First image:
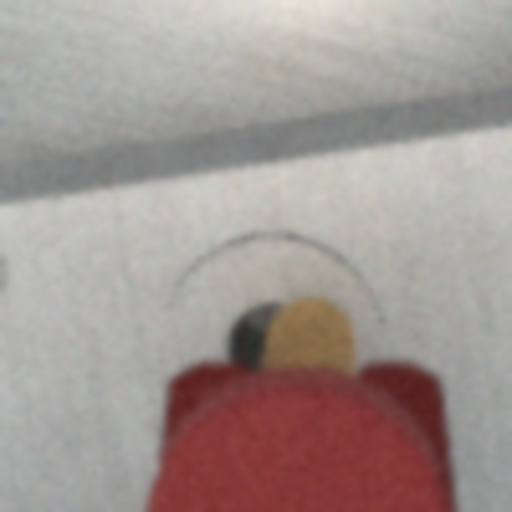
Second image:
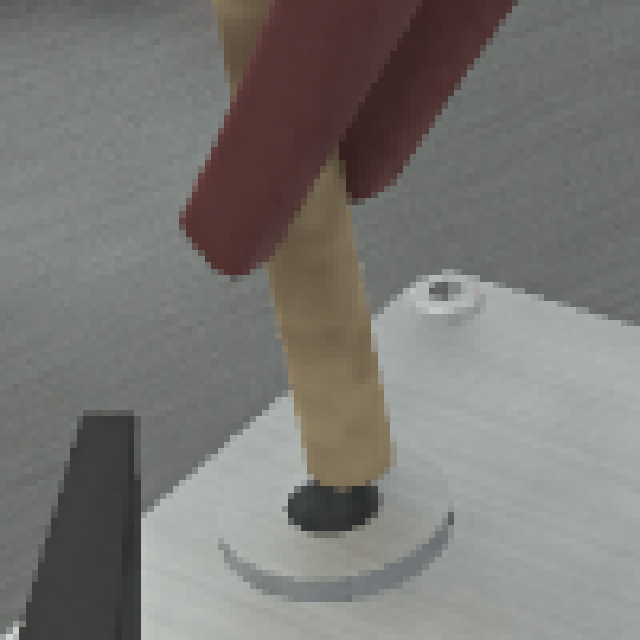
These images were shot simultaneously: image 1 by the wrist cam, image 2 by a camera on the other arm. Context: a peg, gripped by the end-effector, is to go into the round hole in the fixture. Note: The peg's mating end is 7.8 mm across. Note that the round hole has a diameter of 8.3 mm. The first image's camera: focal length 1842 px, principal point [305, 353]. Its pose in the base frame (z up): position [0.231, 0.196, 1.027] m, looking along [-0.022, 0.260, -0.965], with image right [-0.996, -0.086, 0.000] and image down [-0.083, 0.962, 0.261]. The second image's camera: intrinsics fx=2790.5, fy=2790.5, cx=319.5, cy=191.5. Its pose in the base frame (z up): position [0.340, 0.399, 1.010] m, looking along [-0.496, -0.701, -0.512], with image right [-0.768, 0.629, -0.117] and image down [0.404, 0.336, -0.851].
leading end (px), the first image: [311, 340]
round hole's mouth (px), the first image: [272, 346]
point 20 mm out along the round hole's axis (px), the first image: [268, 409]
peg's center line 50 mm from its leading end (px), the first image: [299, 503]
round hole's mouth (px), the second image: [333, 504]
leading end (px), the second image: [350, 461]
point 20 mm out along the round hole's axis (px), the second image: [305, 312]
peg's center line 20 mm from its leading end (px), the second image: [313, 268]
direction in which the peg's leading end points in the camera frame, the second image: [0.16, 0.86, 0.49]
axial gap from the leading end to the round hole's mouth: 2.0 mm
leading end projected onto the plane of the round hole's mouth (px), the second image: [353, 479]
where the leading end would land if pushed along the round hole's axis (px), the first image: [311, 334]

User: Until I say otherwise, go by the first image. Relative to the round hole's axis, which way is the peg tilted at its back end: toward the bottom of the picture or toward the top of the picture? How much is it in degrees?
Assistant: up, 3 degrees

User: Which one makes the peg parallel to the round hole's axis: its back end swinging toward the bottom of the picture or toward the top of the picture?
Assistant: down

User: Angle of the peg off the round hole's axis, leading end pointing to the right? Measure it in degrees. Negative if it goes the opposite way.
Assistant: 1
